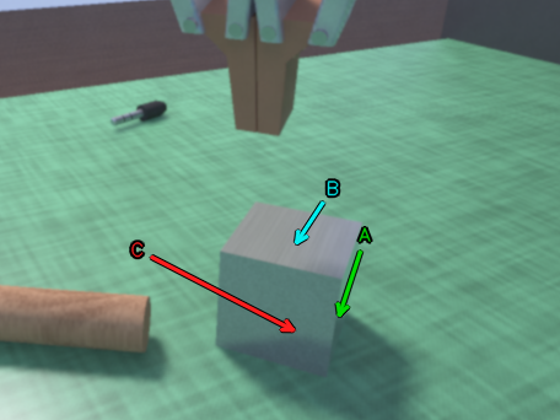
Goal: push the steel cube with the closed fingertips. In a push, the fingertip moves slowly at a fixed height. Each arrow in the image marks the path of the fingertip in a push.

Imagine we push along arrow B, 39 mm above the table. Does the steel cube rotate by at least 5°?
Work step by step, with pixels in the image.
The push goes from [322, 203] to [296, 242].
In the image, it goes mostly down.
The center of mass is at [288, 284]. Projected to the push's height, it's at [293, 247].
The push's line passes through the center of mass.
Pushing down, through the center of mass, slides it with almost no turn.
Answer: No.
